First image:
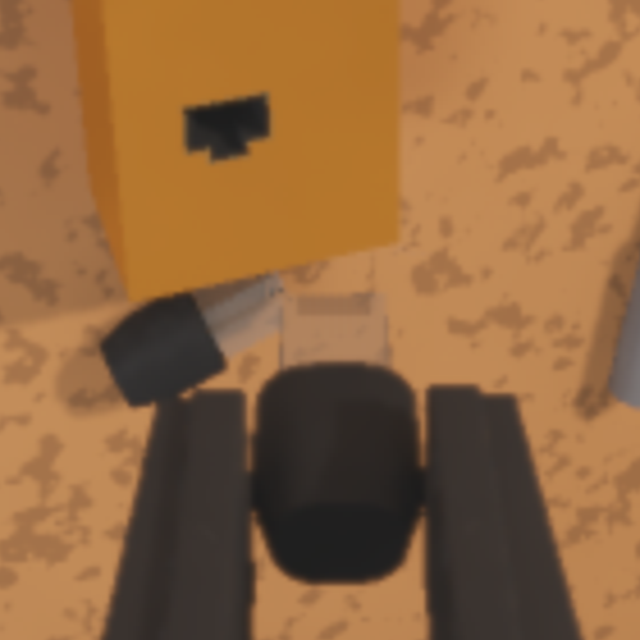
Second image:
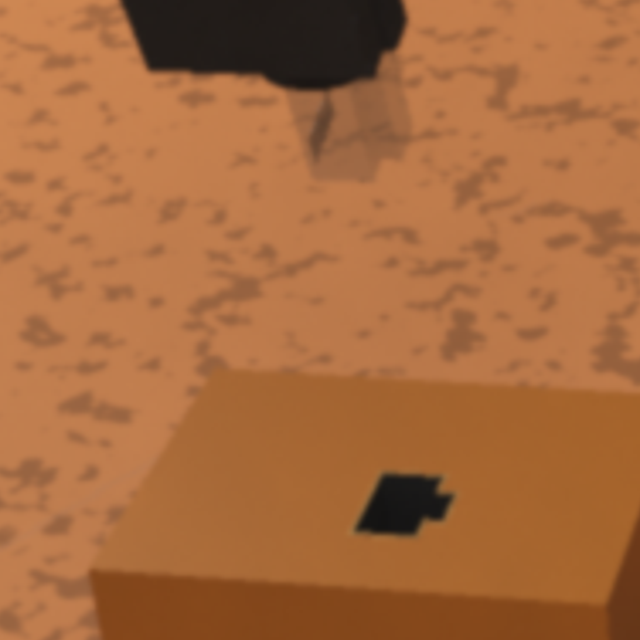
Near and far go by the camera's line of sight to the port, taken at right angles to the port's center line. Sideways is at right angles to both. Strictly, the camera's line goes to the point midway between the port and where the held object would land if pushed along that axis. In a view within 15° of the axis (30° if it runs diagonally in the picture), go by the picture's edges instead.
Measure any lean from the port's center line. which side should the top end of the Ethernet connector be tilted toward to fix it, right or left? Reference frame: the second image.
right

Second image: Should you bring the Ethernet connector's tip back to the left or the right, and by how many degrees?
The left, 7°

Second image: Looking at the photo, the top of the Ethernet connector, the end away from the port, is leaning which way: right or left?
left

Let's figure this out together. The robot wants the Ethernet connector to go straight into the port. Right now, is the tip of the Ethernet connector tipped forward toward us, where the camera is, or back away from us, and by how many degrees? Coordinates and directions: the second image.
Back away from us, 18 degrees.
